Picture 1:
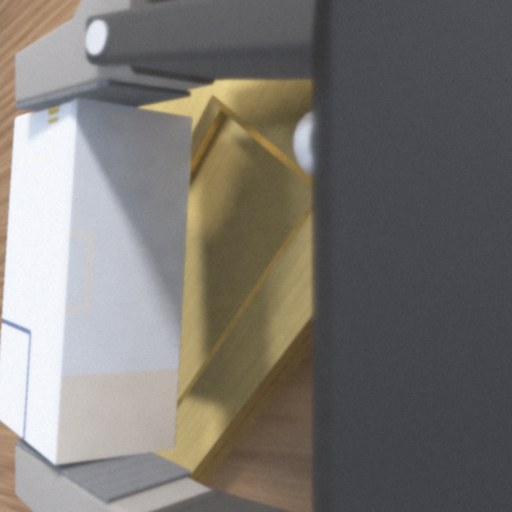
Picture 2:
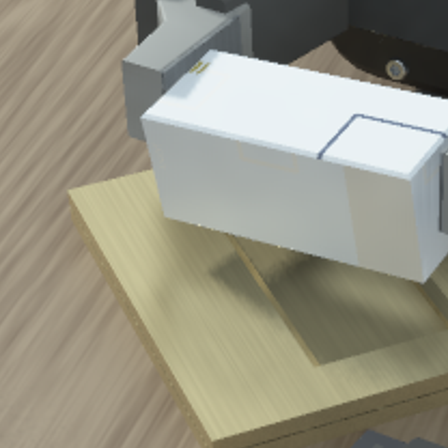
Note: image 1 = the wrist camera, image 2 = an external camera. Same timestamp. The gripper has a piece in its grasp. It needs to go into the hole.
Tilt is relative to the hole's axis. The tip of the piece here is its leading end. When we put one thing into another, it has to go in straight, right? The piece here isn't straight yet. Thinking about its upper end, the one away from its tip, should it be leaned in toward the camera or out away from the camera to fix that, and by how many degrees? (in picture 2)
Out away from the camera, 2.7 degrees.

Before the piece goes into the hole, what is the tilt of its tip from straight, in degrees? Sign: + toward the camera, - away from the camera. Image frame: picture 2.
-2.7°

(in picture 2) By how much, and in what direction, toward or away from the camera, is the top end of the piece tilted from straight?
2.7° toward the camera

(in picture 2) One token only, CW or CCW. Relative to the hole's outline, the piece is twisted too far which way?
CCW

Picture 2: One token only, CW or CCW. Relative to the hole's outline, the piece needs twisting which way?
CW

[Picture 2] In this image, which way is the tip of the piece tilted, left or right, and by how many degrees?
Right, 5.3 degrees

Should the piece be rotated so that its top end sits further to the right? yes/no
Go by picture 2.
yes
